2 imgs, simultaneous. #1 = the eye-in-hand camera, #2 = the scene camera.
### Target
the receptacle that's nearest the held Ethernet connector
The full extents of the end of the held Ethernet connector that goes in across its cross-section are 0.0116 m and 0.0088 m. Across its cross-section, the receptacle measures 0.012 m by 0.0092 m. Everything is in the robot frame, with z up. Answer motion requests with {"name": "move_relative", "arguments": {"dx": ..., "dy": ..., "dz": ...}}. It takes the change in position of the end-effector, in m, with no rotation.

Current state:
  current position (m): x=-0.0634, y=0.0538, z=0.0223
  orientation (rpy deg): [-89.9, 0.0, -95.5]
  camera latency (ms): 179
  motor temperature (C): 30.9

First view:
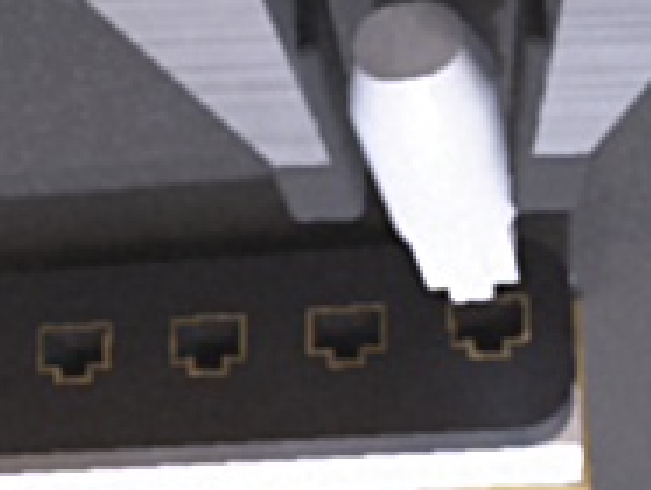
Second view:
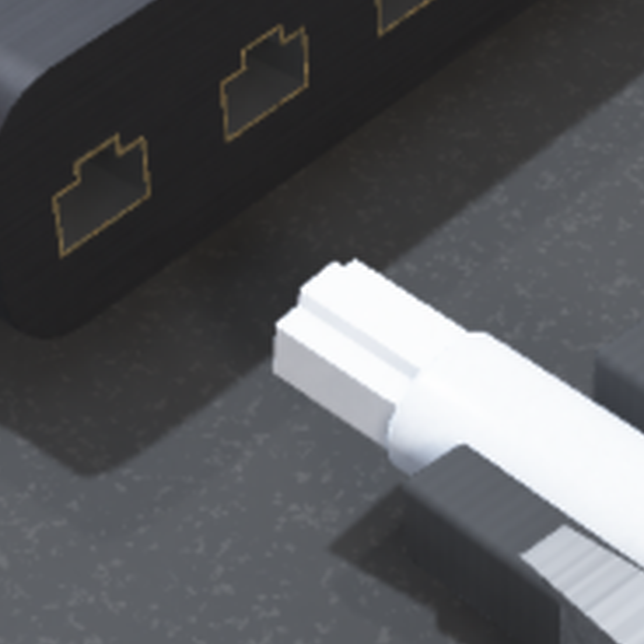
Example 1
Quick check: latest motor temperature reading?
30.9 C
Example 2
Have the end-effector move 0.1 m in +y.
{"name": "move_relative", "arguments": {"dx": 0.0000, "dy": 0.1000, "dz": 0.0000}}
